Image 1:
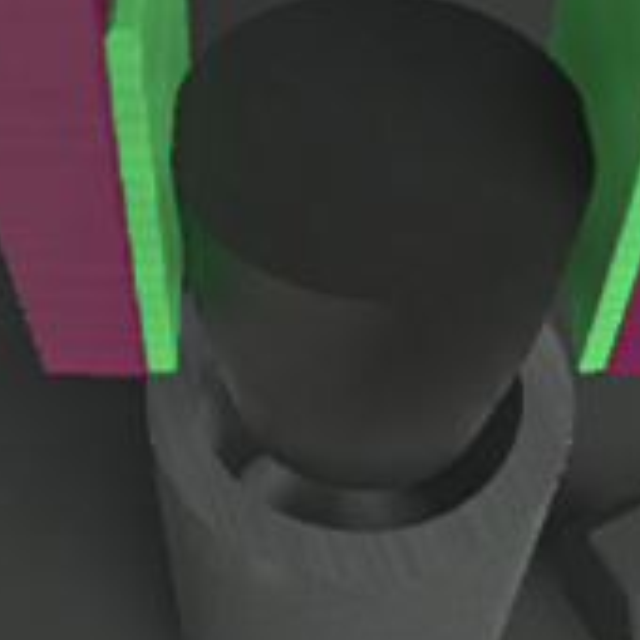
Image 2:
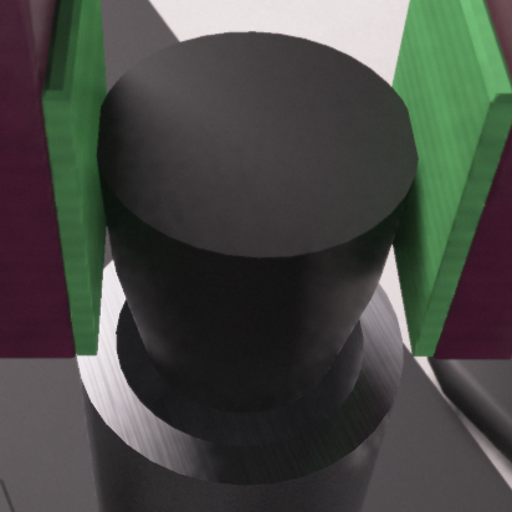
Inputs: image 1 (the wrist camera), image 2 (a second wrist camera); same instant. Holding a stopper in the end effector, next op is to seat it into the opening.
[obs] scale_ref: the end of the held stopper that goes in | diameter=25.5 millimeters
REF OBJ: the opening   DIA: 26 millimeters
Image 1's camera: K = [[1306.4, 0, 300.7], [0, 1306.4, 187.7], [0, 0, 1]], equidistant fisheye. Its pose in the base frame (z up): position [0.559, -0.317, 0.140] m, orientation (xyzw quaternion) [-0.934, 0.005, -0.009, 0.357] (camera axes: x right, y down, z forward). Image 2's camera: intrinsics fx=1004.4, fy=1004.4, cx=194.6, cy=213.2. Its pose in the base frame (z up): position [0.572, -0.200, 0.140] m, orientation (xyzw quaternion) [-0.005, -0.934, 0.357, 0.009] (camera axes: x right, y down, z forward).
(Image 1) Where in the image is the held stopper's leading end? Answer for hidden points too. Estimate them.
[361, 378]
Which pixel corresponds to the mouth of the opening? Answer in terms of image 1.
[361, 386]
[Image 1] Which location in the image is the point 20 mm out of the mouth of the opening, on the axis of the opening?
[376, 224]
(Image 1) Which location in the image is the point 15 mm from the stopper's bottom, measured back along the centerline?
[372, 259]
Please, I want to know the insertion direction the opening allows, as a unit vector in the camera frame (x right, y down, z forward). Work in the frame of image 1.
[-0.01, 0.67, 0.75]
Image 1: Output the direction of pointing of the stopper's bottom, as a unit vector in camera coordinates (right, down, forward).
[-0.01, 0.67, 0.75]
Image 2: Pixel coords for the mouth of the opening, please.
[239, 334]
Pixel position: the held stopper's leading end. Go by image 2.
[240, 327]
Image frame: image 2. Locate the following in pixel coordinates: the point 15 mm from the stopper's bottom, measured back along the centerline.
[248, 234]
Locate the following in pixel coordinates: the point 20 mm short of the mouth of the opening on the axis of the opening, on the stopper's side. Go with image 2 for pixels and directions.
[249, 206]
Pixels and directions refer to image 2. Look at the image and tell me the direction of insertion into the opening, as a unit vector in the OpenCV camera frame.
[-0.01, 0.67, 0.75]
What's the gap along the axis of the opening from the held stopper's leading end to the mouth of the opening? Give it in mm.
1.2 mm
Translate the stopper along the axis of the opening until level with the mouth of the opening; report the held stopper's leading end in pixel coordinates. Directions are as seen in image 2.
[239, 334]
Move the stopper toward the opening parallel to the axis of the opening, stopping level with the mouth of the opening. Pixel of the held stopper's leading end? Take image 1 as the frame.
[361, 387]
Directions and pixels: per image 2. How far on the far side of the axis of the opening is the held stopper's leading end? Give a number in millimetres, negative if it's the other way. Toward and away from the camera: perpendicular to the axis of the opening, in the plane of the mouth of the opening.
0.0
